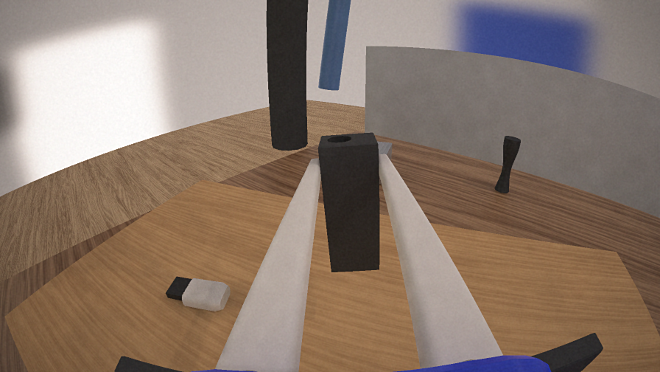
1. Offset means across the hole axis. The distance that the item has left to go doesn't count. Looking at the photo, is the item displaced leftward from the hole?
Yes
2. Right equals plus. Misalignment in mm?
-3.4 mm
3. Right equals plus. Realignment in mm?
3.4 mm
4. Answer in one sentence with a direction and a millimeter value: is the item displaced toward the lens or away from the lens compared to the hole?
It is displaced 3.7 mm toward the lens.
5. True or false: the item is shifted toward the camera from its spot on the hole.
True
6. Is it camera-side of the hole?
Yes.
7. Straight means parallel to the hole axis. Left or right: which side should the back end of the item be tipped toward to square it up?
Left
